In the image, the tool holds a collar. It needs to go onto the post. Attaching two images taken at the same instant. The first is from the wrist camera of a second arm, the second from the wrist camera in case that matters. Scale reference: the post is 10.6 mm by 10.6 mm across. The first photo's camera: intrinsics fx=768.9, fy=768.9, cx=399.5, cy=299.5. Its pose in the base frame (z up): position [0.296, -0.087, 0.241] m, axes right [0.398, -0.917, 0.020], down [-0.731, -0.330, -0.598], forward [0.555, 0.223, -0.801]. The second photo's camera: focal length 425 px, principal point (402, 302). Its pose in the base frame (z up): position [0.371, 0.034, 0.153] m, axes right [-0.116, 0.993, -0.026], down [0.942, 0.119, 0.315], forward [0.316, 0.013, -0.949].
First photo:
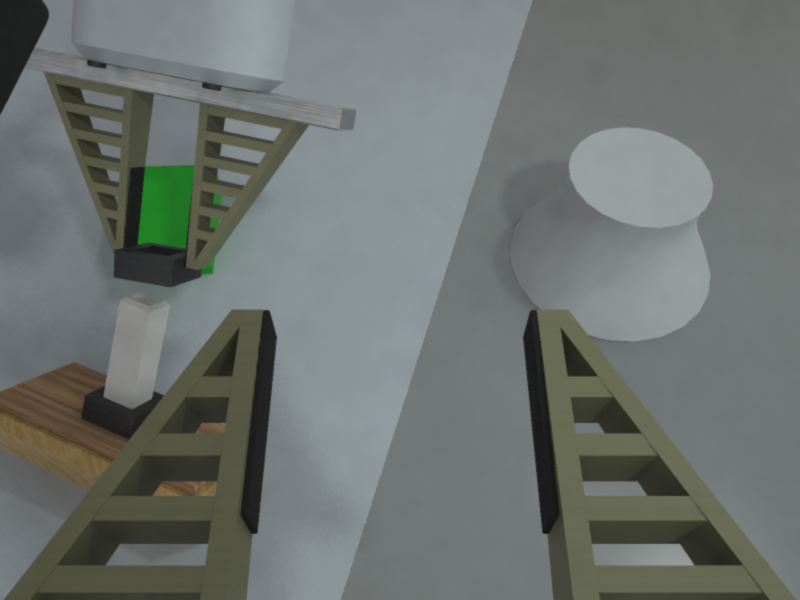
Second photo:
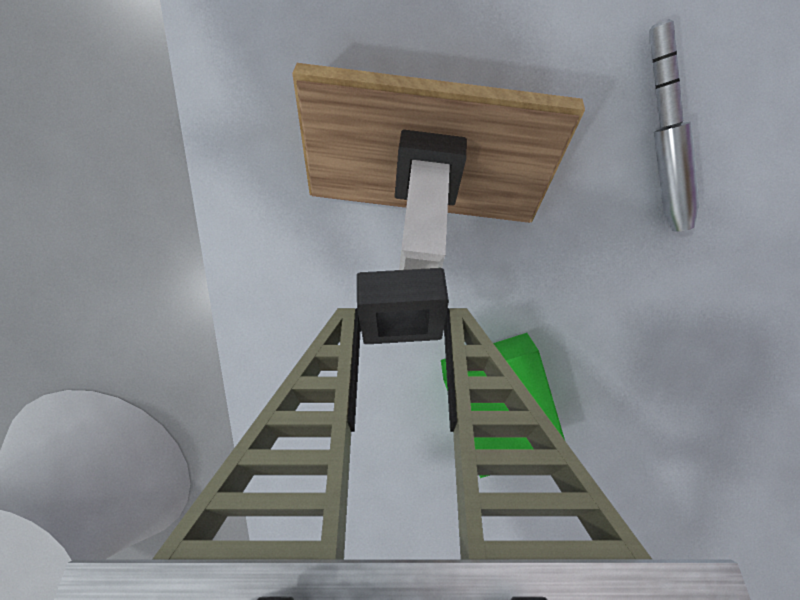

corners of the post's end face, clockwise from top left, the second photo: (405, 257), (439, 261), (434, 281), (402, 277)
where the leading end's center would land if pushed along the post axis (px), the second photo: (404, 262)
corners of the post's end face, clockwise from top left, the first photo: (126, 297), (142, 292), (165, 300), (149, 306)
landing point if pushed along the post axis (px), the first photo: (153, 305)
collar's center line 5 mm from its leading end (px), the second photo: (402, 311)
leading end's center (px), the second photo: (400, 292)

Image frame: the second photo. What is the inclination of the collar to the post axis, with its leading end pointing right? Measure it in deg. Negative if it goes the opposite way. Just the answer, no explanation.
-9

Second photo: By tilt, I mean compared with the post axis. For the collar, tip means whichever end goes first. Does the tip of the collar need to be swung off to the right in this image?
Yes.
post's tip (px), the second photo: (420, 269)

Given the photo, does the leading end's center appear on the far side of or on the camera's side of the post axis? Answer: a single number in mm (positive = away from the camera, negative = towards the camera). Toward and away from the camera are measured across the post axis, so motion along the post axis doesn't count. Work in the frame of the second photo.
-2.3

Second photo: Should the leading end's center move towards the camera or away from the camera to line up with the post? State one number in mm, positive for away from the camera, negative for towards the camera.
2.3
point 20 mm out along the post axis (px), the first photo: (157, 237)
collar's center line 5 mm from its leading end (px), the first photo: (159, 261)
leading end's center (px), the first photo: (158, 277)
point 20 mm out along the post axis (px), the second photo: (414, 340)

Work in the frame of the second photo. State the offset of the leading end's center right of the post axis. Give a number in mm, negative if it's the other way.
-4.2

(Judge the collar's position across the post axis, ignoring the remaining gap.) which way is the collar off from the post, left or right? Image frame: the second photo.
left
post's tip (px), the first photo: (146, 299)

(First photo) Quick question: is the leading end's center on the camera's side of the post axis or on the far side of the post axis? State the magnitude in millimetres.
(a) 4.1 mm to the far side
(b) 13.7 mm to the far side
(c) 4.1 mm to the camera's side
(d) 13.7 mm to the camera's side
c

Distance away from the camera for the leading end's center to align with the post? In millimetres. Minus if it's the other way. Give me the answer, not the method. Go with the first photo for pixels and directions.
4.1
